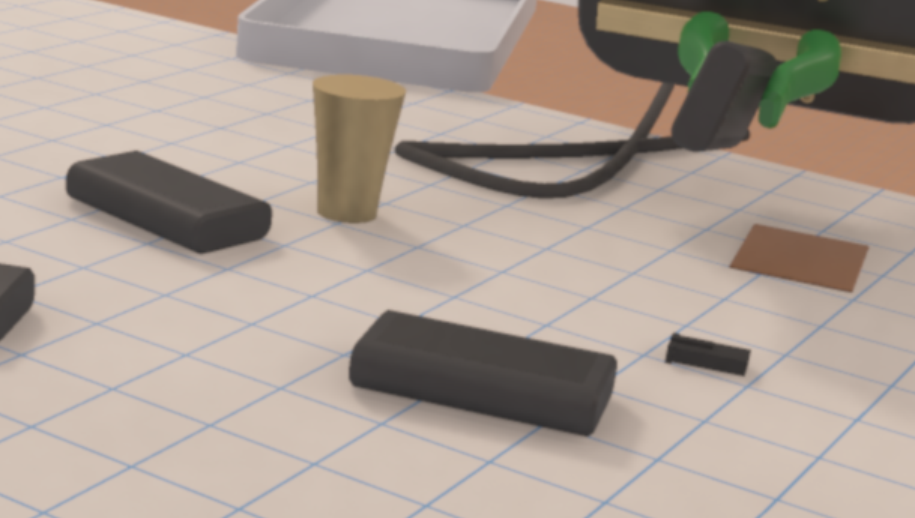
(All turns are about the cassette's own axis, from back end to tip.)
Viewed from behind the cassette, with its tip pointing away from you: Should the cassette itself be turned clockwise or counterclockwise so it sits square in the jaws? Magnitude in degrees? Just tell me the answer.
clockwise, 15 degrees
